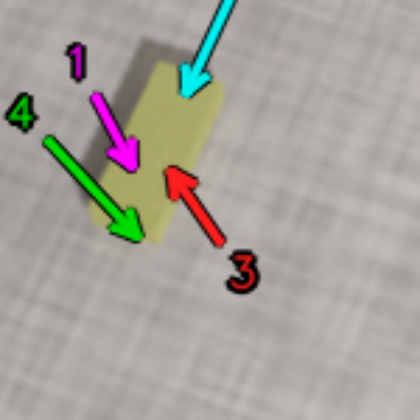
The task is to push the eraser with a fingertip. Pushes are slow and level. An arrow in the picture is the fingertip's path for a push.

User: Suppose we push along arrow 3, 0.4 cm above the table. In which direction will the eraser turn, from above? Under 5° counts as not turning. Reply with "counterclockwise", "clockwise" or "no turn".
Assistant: clockwise
